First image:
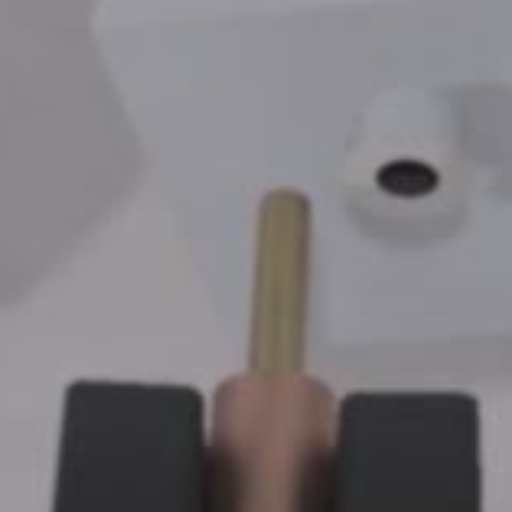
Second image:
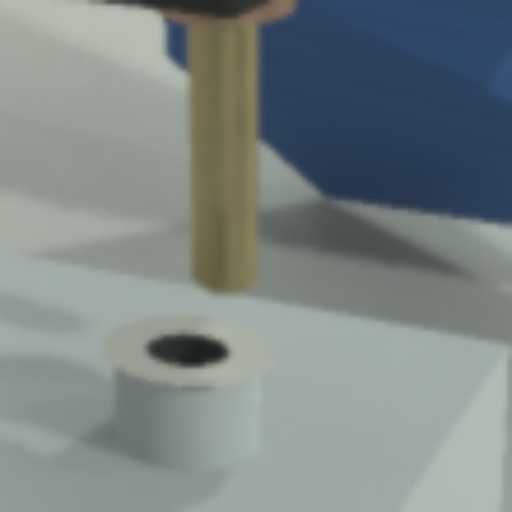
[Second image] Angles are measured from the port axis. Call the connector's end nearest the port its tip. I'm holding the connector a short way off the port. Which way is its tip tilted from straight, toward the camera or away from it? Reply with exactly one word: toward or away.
away
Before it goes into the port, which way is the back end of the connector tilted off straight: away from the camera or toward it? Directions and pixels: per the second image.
The back end is tilted 3° toward the camera.
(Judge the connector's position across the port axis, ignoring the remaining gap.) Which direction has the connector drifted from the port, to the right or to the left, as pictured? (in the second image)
It has drifted to the right.
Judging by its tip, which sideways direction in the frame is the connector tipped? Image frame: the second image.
Right
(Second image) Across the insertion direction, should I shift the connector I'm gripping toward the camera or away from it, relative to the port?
I should shift it toward the camera.
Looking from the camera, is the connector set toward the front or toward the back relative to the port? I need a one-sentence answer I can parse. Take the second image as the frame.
It is set toward the back.
